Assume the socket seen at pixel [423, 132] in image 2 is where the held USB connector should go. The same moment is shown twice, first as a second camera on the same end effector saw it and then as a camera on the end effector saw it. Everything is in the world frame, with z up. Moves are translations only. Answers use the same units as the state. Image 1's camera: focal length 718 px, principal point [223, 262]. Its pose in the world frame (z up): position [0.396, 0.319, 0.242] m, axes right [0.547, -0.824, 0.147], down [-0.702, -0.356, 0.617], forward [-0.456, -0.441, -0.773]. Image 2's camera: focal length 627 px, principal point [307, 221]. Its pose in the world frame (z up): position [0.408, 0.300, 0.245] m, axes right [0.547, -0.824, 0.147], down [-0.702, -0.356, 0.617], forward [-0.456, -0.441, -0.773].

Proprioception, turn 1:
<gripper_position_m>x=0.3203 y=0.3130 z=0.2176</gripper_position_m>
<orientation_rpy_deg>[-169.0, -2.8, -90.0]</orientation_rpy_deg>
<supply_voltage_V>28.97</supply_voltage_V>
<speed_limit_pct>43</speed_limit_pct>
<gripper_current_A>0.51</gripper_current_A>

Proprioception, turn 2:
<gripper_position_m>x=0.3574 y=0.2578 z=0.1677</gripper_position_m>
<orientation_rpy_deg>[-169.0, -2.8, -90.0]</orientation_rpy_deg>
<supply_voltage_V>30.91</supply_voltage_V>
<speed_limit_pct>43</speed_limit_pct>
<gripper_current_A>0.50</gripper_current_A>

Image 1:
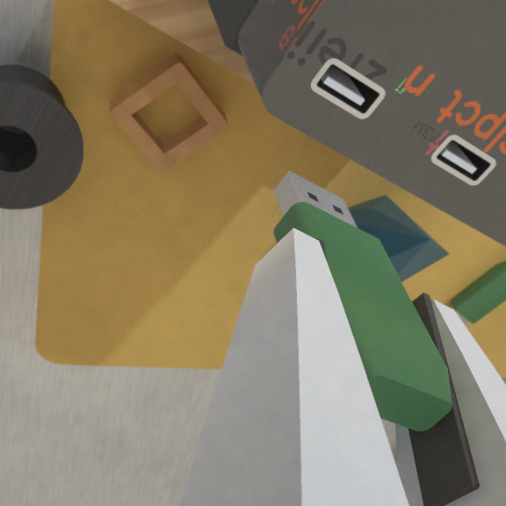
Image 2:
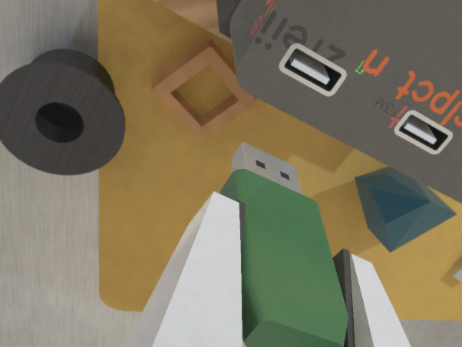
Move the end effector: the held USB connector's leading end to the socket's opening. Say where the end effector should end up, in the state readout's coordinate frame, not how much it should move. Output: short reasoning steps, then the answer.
Now at x=0.3574 y=0.2578 z=0.1677
Move by x=0.0128 y=-0.0408 z=-0.0256
x: 0.3574 + 0.0128 = 0.3702
y: 0.2578 - 0.0408 = 0.2170
z: 0.1677 - 0.0256 = 0.1421
=> x=0.3702 y=0.2170 z=0.1421

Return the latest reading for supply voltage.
30.91 V
